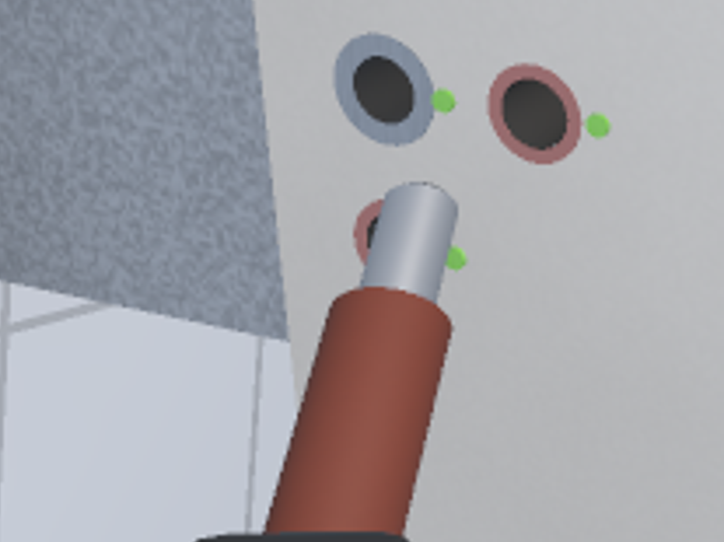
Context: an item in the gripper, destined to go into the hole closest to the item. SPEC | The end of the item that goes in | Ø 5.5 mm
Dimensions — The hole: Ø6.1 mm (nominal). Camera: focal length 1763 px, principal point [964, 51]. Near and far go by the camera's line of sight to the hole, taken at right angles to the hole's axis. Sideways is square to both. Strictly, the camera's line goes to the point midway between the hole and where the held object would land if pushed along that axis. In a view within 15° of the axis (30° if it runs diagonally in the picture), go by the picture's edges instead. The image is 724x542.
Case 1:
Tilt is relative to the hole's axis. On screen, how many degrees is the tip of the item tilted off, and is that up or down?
34°, up
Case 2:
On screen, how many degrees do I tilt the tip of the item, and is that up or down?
34°, down
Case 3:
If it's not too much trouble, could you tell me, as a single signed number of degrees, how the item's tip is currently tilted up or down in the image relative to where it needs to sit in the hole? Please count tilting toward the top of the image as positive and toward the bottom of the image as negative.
+34°
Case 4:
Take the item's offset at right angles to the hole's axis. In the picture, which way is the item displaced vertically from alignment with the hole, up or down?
Down
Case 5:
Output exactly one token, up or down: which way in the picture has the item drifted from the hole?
down
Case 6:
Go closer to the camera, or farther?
Closer.
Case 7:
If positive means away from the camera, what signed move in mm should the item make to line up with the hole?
-4.1 mm
